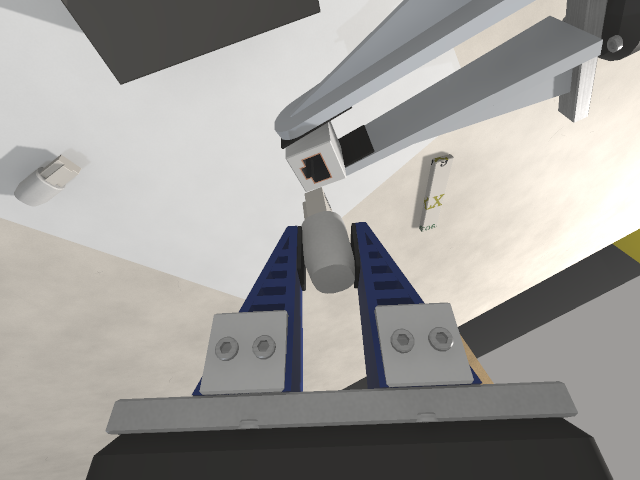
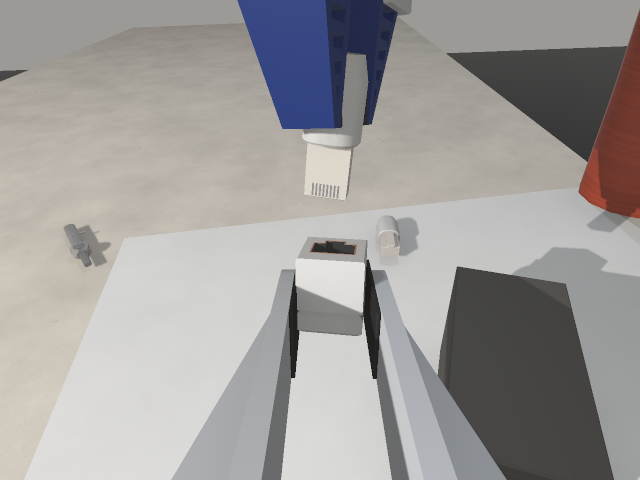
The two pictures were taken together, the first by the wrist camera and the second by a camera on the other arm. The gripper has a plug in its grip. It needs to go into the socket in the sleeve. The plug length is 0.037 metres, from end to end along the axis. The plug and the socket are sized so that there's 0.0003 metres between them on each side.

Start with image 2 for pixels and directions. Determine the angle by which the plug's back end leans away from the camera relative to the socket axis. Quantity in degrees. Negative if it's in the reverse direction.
-6
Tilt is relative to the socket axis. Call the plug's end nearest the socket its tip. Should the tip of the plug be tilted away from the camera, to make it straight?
No
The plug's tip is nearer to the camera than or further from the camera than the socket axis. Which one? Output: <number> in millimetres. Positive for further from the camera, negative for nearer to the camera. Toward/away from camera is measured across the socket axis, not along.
1.6
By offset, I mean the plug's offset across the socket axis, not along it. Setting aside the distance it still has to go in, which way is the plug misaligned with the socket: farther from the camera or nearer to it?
Farther
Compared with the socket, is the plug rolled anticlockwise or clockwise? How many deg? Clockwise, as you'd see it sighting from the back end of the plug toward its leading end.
2 deg clockwise
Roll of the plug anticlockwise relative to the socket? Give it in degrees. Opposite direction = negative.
-2
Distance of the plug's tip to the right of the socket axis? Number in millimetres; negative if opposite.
-2.3
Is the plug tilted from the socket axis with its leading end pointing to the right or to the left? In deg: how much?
4 deg left
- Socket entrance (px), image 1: [317, 168]
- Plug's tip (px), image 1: [318, 201]
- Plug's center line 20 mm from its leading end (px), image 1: [325, 239]
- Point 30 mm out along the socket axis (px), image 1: [322, 225]
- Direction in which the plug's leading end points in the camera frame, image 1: [-0.12, -0.69, 0.71]
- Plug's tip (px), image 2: [326, 194]
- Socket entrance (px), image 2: [333, 248]
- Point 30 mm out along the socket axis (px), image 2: [335, 143]
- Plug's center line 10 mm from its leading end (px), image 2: [329, 159]
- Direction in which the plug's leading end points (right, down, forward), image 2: [-0.08, 0.89, 0.45]
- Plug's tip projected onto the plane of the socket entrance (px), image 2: [326, 246]
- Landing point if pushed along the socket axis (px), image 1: [316, 174]
